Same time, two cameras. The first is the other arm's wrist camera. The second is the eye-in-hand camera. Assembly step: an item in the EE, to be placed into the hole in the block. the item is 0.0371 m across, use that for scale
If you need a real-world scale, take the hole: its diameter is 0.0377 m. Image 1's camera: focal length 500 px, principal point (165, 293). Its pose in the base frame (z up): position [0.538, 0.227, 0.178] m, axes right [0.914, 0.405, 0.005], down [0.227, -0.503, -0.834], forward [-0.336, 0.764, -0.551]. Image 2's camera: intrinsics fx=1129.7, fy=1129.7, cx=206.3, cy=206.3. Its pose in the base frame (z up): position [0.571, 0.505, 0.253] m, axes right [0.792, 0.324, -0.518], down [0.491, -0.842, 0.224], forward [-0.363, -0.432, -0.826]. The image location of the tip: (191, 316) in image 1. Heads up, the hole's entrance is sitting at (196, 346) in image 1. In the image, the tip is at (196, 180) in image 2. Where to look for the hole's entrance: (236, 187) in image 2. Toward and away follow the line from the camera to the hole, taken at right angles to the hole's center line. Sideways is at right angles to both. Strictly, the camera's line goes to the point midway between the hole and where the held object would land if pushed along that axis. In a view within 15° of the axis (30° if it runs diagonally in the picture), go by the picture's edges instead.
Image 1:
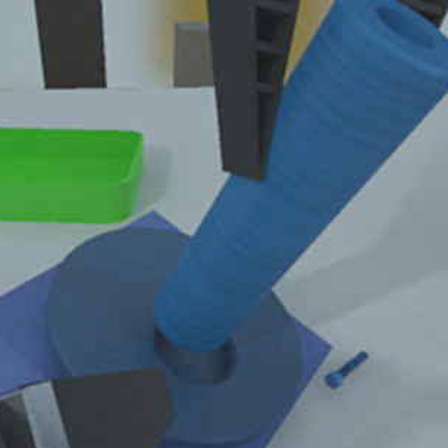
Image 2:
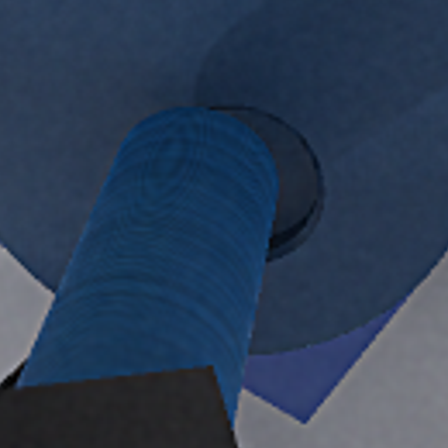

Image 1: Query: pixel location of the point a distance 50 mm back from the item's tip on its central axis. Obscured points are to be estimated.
(242, 247)
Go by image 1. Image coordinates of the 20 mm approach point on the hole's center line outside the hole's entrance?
(212, 320)
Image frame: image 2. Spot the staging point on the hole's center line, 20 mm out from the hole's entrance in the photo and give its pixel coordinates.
(219, 227)
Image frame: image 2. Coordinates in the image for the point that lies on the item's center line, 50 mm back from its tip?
(153, 319)
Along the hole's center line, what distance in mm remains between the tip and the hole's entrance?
11.2 mm
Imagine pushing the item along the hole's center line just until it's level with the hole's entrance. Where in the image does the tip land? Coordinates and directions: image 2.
(206, 159)
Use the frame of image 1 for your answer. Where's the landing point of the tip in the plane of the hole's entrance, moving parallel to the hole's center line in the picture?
(183, 331)
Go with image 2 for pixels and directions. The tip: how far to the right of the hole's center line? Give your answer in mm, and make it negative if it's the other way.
-9.1
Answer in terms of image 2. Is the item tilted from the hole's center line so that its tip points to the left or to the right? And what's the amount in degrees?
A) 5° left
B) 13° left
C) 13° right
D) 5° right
A
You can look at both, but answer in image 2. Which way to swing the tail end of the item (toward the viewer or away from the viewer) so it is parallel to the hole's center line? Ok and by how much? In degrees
Toward, 4°
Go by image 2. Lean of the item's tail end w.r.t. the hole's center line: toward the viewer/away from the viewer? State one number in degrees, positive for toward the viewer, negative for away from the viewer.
-4
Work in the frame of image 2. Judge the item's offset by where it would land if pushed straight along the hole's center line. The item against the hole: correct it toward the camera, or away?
away
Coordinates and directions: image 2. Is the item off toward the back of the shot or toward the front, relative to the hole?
Toward the front
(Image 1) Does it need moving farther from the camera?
No.
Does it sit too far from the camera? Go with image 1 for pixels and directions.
Yes.
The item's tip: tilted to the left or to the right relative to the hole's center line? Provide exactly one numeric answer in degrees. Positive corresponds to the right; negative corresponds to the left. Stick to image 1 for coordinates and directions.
-5
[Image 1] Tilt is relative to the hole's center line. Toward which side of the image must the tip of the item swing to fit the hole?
Right
